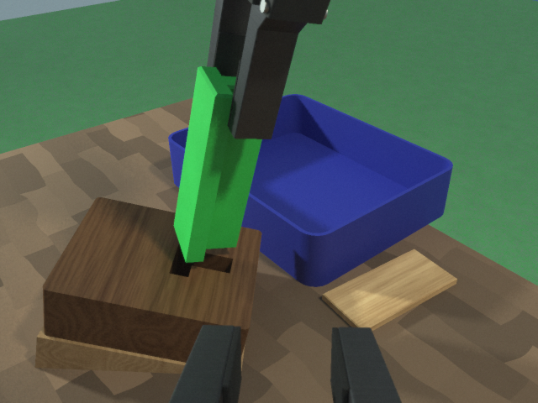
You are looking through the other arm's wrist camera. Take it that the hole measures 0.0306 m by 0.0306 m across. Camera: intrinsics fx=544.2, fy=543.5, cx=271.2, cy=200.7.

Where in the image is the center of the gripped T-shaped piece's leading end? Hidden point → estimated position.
[206, 243]
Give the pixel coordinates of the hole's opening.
[203, 260]
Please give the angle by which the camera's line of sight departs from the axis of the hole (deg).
49.2°
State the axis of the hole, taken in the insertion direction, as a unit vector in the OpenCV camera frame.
[-0.21, 0.81, 0.55]
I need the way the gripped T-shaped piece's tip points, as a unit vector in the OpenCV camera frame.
[-0.22, 0.80, 0.55]
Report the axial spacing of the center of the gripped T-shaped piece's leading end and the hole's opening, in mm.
6.9 mm
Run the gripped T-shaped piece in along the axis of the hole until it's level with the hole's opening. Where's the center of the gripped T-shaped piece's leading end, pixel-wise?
[204, 253]
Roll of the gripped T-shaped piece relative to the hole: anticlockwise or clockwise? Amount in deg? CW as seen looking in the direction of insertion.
anticlockwise, 23.8°
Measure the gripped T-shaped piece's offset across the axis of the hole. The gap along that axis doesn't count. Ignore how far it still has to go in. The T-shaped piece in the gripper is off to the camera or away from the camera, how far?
Away from the camera, 5.8 mm.
